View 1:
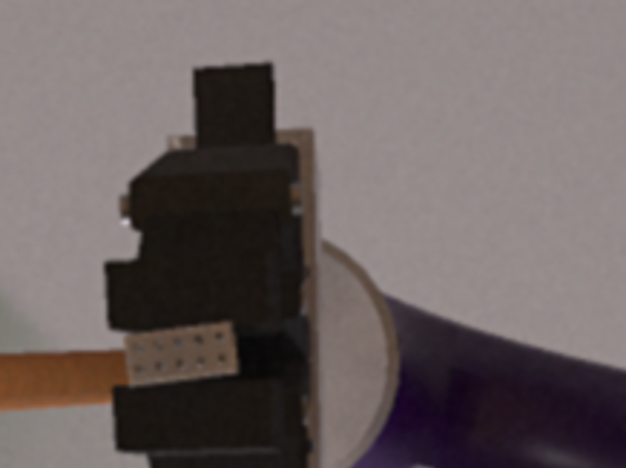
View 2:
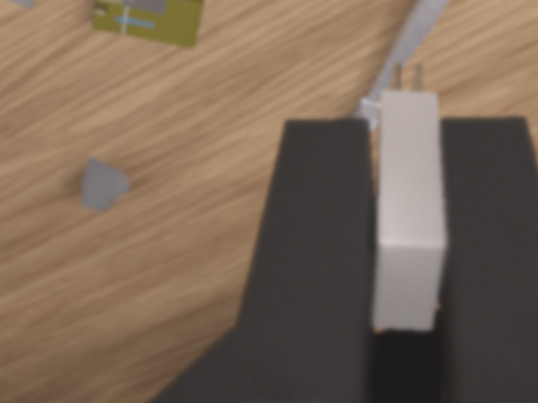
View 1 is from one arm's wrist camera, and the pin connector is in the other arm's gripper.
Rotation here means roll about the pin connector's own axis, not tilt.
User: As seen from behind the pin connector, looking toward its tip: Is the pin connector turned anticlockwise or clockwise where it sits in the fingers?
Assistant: Clockwise

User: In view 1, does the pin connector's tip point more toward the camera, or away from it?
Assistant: Toward

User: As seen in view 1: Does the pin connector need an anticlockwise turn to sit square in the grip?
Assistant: No

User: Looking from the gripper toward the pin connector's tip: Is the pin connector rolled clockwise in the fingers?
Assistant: Yes
